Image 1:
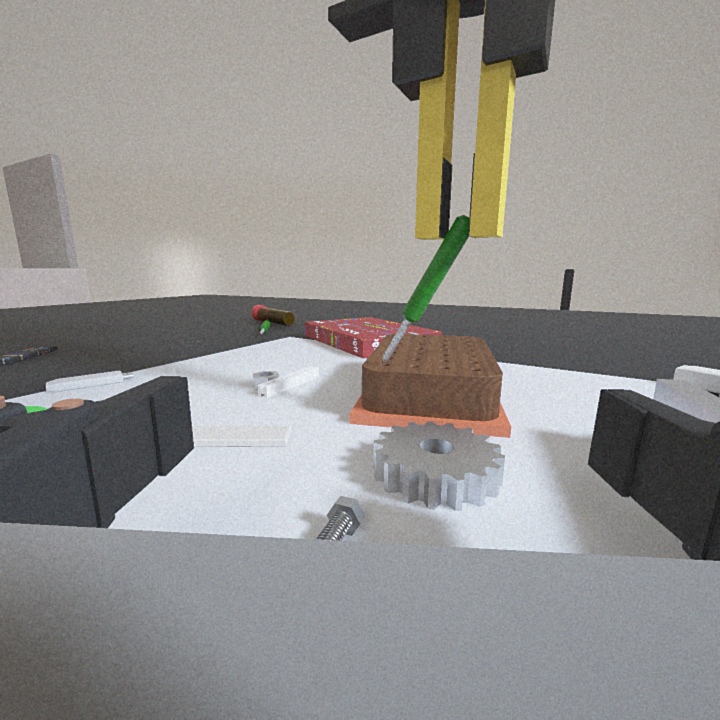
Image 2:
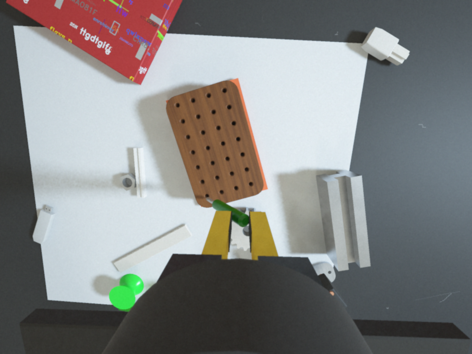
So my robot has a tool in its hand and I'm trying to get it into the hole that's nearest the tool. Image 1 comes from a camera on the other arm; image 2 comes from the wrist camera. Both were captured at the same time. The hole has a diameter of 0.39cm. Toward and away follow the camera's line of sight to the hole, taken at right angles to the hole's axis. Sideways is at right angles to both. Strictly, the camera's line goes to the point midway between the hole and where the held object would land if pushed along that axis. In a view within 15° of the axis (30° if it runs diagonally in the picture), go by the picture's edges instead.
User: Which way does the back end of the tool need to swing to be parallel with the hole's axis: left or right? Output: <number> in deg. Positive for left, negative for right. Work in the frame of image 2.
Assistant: 23
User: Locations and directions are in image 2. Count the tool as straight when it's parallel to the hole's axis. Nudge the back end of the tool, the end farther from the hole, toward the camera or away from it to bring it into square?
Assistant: Away from it
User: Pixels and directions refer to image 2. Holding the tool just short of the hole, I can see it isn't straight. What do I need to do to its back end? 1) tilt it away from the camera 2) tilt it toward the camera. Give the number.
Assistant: 1
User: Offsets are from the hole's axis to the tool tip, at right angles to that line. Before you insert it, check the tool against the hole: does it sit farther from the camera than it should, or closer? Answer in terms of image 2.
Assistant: Farther
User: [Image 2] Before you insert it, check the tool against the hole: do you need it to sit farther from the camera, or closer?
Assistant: Closer
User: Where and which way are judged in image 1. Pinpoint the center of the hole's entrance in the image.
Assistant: (384, 364)
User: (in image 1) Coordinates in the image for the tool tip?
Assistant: (381, 364)
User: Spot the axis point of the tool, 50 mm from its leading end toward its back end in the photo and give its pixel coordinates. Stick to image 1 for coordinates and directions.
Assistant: (433, 276)
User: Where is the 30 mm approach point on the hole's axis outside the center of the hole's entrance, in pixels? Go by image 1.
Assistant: (385, 305)
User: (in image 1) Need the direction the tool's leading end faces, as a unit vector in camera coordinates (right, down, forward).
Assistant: [-0.45, 0.81, 0.37]
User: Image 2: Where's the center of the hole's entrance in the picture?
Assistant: (206, 196)
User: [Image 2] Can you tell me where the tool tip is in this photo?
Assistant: (205, 197)
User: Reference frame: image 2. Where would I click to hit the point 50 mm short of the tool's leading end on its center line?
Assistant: (227, 210)
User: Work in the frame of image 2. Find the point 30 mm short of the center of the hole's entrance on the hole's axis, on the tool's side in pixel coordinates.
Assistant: (201, 206)
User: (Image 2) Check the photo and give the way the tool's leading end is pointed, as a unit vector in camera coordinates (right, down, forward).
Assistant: [-0.45, -0.11, 0.89]
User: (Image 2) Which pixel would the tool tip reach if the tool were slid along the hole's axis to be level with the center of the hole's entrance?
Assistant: (205, 197)
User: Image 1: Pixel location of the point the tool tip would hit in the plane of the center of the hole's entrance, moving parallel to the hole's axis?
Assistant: (381, 365)
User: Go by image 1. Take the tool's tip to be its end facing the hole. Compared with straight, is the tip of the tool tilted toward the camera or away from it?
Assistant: The tip is tilted 9° away from the camera.
